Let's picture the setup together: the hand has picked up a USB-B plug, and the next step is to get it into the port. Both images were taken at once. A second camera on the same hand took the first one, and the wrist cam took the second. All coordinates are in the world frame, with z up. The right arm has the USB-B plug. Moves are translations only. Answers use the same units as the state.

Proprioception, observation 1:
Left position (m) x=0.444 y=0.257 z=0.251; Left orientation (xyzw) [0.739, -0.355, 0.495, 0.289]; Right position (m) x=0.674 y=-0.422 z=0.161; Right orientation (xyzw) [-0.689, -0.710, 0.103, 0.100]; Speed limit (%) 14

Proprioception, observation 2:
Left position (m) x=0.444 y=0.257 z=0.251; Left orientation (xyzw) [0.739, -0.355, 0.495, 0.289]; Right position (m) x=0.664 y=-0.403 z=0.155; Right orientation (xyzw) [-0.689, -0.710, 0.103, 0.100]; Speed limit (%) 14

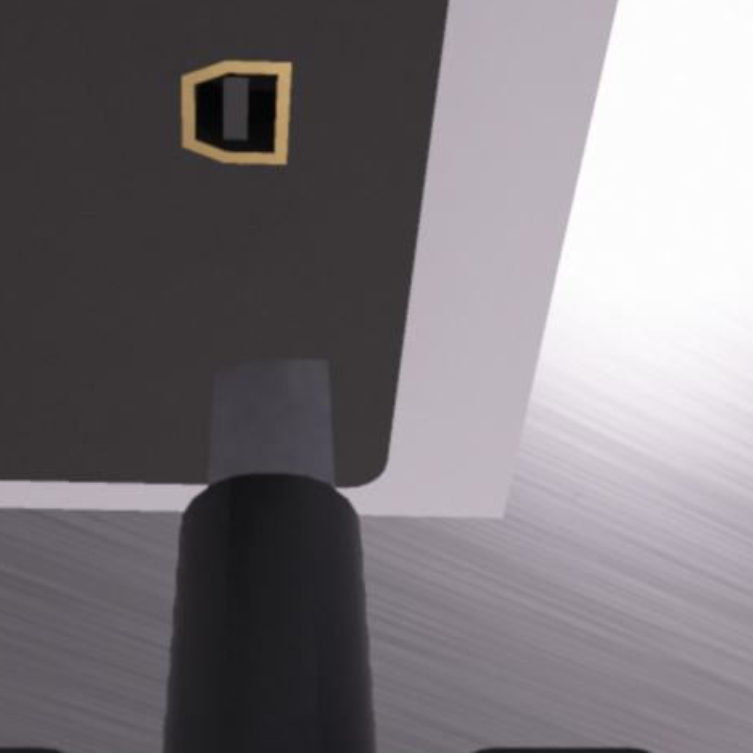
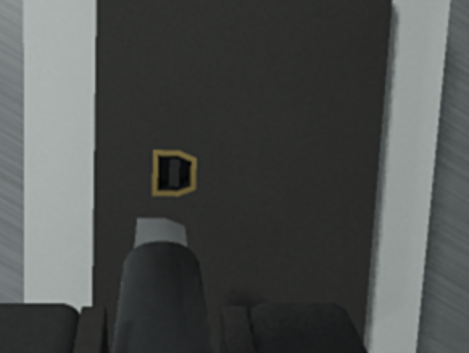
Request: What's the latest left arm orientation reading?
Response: [0.739, -0.355, 0.495, 0.289]
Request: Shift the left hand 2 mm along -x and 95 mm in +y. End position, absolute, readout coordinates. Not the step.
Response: x=0.442 y=0.352 z=0.251
